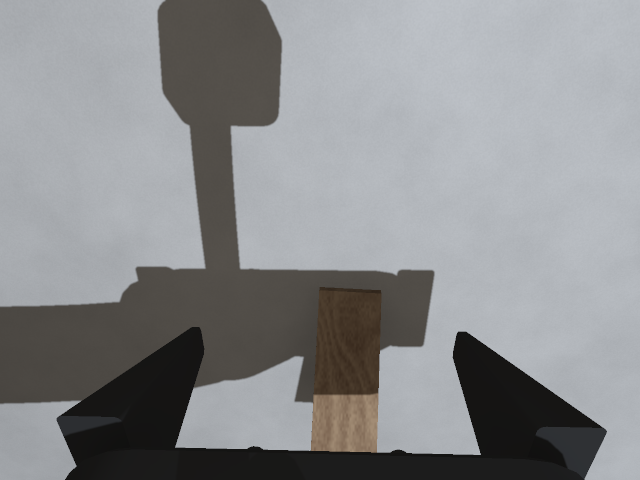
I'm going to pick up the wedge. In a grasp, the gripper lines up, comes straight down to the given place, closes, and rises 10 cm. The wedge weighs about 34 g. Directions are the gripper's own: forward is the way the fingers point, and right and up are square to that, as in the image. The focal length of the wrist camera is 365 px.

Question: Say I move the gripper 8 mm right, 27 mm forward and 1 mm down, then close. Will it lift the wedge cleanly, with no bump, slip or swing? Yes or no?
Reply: No

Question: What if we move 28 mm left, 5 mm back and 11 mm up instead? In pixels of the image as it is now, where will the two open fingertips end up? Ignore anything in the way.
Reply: (122, 324) and (388, 328)

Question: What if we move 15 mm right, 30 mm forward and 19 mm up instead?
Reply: (249, 264) and (473, 267)

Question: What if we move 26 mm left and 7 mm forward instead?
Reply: (147, 327) and (387, 331)

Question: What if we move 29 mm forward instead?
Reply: (221, 299) and (435, 302)

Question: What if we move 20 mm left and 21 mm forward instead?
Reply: (173, 308) and (395, 311)
